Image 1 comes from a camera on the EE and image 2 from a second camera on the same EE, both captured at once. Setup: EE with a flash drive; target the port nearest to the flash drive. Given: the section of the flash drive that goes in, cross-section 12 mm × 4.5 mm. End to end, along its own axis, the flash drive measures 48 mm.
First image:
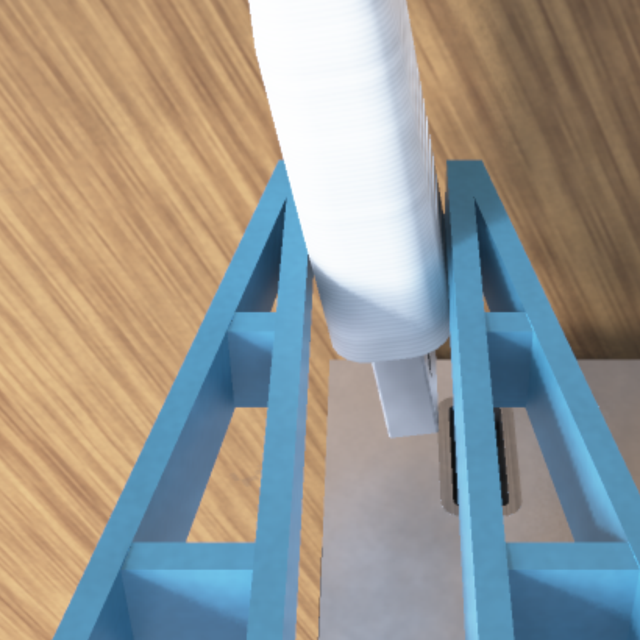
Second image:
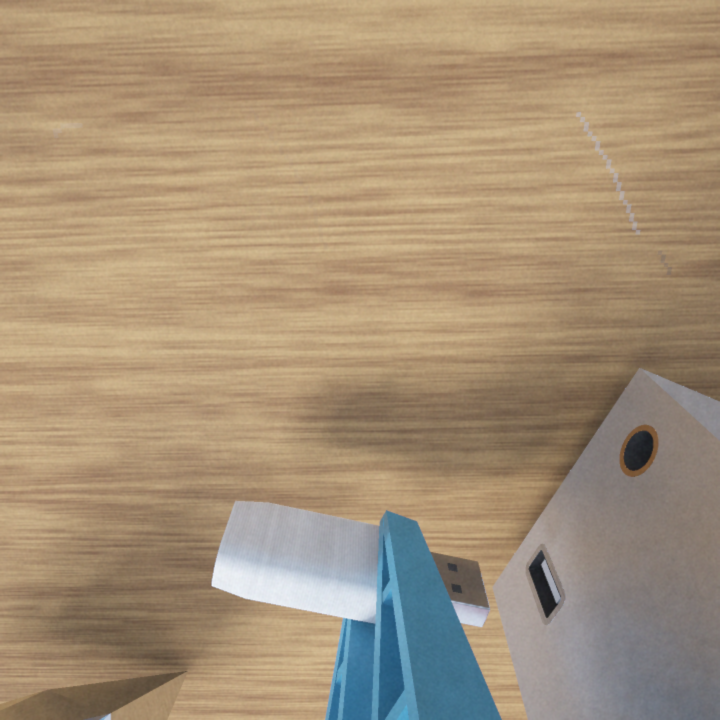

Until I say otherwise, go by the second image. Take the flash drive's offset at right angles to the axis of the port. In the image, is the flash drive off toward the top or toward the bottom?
Bottom

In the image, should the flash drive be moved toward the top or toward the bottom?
Top

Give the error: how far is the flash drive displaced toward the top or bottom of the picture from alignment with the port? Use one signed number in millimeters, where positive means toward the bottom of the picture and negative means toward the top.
+5.5 mm

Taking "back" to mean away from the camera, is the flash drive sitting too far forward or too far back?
too far back

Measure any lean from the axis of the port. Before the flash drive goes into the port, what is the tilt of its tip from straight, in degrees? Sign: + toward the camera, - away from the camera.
+5.7°

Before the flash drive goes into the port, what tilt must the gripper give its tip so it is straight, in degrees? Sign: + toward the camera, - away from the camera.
-5.7°

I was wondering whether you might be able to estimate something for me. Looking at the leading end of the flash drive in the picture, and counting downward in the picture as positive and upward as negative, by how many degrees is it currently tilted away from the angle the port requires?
-7.5°

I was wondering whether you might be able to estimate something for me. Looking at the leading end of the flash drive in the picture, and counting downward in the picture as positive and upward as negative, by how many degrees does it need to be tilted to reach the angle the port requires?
+7.5°
